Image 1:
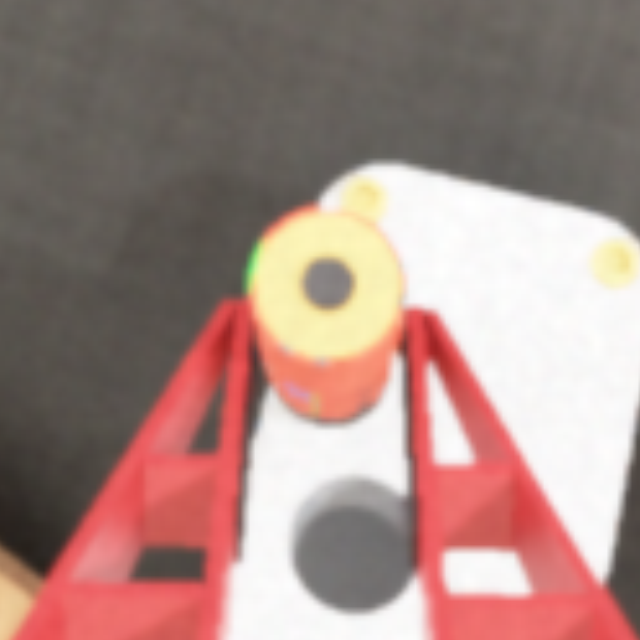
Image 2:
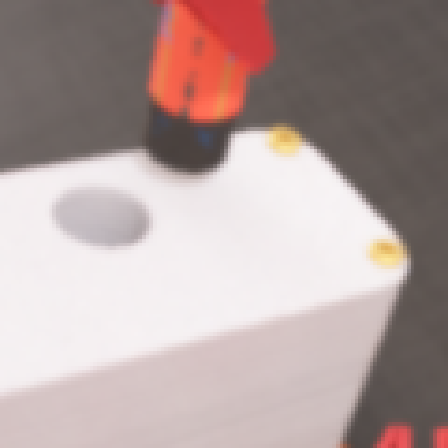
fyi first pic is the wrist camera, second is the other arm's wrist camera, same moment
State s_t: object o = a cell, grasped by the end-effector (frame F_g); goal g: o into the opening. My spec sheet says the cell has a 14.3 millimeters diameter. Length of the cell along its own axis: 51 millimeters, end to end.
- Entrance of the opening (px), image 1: (354,543)
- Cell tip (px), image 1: (330,366)
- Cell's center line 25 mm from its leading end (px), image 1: (329,330)
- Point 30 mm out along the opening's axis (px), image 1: (358,514)
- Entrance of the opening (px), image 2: (102,216)
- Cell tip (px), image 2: (185,149)
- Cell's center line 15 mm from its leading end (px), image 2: (200,73)
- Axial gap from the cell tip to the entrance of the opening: 4.0 mm
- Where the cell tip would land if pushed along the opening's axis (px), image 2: (181,168)
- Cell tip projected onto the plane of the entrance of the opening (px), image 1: (330,372)
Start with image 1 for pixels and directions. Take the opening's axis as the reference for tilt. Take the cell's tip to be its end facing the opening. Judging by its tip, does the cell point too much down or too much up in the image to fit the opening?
up
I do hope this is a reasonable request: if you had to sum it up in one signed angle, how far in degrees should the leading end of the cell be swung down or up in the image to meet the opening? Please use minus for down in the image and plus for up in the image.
-2.2°
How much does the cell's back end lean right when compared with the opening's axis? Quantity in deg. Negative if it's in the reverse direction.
-0.3
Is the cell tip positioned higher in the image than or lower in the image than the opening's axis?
Higher
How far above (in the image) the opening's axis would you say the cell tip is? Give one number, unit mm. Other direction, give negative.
+19.2
